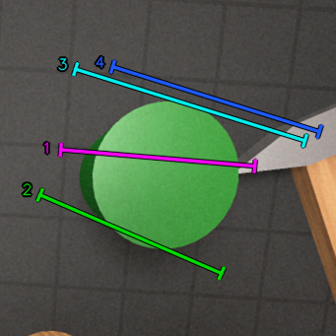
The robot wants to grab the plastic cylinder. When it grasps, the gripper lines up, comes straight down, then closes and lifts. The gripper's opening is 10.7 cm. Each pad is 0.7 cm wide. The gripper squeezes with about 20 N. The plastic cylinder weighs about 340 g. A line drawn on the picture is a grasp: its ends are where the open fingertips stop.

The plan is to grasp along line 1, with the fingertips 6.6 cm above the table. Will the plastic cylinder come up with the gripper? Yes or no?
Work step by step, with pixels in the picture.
Open fingertips: (60, 149) and (254, 166)
Way in: clear.
The fingers overlap it by 4.3 cm from their tips.
Width at the pads: 6.4 cm
Once gripped, the pads press on it about 15° from head-on.
Weight: about 340 g
Center of mass: (142, 177), 1.1 cm horizontally from the middle of where it's gripped
The pads can hold that.
Answer: Yes
